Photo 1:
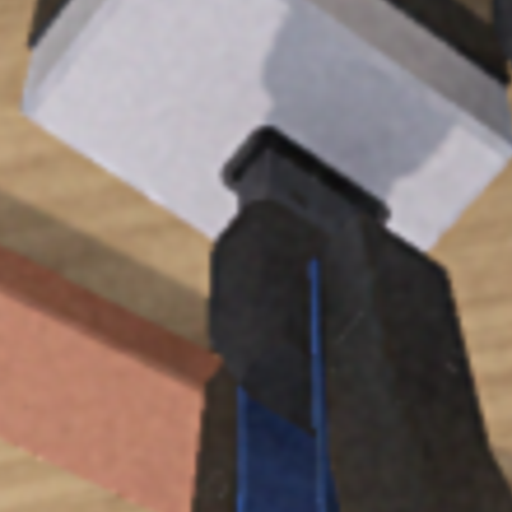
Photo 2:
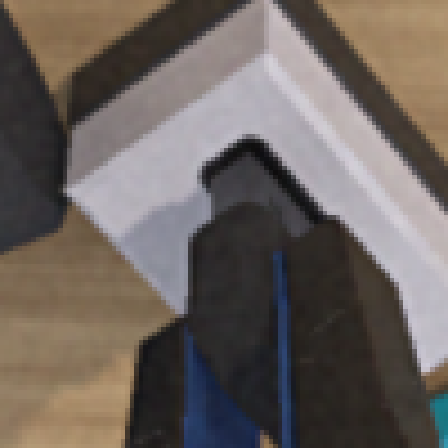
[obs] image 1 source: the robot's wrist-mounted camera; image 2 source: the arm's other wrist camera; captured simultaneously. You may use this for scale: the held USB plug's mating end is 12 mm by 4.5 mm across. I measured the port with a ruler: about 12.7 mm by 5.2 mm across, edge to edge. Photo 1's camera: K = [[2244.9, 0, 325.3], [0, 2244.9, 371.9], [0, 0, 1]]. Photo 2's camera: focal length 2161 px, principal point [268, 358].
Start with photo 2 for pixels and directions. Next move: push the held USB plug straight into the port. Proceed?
Yes. It's lined up and straight, so push it straight in.
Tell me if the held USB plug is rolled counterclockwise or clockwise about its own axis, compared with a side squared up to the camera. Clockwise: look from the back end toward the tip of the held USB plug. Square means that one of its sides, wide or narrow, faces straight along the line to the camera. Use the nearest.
Counterclockwise
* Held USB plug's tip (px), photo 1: [307, 202]
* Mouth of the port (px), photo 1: [305, 194]
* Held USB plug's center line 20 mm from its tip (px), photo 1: [311, 325]
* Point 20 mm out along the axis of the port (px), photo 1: [308, 315]
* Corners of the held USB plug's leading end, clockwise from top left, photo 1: [267, 145], [379, 221], [347, 257], [235, 183]
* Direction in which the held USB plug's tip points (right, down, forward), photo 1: [-0.02, -0.54, 0.84]
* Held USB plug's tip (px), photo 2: [271, 212]
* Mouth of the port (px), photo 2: [272, 208]
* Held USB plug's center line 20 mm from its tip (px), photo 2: [276, 331]
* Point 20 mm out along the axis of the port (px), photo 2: [277, 328]
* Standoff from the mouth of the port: 1 mm
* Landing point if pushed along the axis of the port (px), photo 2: [270, 206]
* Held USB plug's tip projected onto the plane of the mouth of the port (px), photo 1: [307, 196]
